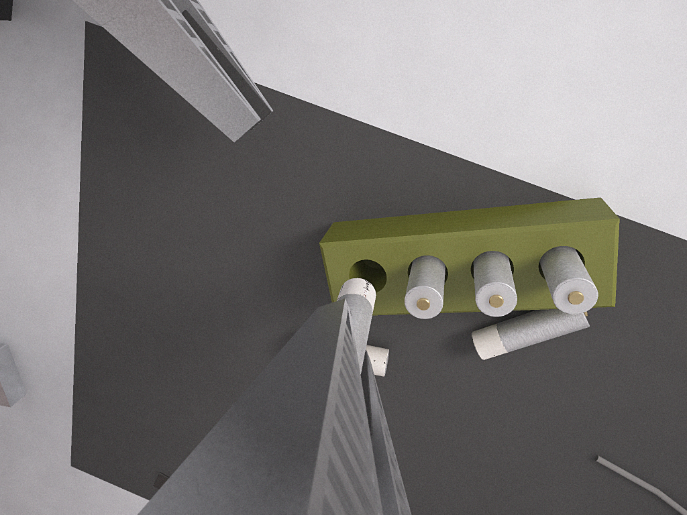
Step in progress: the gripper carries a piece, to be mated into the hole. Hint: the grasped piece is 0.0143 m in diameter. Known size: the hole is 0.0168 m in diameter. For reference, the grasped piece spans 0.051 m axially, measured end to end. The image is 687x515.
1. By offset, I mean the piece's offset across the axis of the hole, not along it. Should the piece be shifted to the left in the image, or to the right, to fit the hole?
It should be shifted to the right.
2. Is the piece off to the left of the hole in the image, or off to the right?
It's off to the left.
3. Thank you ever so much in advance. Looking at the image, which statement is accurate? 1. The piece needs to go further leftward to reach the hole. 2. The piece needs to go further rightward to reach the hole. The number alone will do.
2
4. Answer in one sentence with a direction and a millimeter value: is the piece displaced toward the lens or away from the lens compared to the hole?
It is displaced 1.8 mm toward the lens.
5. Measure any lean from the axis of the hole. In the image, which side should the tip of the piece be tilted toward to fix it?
Right
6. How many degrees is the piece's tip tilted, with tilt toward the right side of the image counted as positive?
-3°
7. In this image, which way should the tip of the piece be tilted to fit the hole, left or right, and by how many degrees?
Right, 3 degrees
